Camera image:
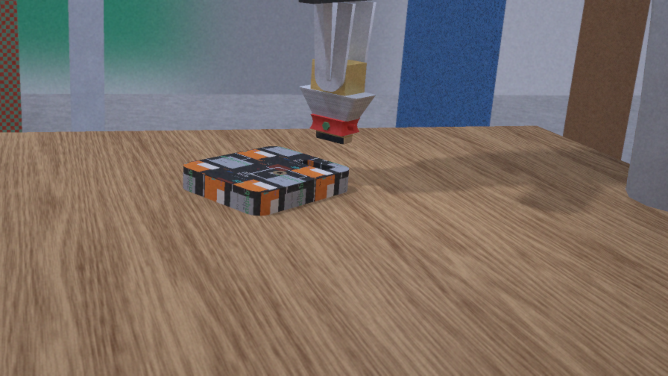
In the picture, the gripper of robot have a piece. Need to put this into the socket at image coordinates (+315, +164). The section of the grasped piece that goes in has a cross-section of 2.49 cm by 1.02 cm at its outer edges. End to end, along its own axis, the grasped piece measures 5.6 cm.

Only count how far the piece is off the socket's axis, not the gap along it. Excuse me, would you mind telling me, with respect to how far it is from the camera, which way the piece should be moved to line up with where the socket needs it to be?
Nearer the camera
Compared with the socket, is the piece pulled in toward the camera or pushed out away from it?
Pushed out
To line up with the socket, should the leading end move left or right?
Left
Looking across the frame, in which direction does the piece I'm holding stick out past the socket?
To the right.
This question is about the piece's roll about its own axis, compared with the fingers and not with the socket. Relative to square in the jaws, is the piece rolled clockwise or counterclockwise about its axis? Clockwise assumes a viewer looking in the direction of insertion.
Clockwise
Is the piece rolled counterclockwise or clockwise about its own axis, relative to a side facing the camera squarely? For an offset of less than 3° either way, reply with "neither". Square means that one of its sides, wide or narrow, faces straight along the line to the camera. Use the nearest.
Clockwise
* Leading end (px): (333, 140)
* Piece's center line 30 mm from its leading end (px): (336, 98)
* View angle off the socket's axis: 74°
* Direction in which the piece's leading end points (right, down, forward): [-0.07, 0.95, 0.29]
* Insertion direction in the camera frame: [-0.07, 0.95, 0.29]
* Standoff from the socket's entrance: 14.0 mm
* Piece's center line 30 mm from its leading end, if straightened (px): (336, 98)
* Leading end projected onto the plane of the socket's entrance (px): (332, 159)
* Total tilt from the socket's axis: 0°
